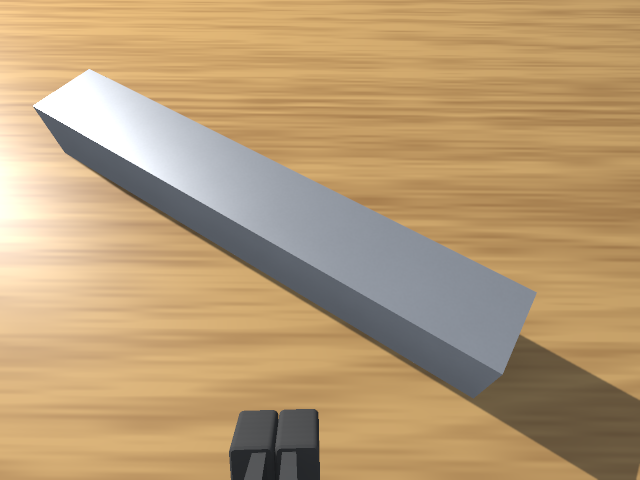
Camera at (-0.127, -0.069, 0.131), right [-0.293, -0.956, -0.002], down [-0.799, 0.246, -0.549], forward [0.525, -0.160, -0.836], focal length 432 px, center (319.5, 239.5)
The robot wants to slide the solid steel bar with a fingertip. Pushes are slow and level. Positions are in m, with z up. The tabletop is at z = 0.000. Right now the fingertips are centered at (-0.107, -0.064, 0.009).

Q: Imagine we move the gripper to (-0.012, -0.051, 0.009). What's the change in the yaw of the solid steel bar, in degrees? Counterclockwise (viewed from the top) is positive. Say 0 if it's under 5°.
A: -9
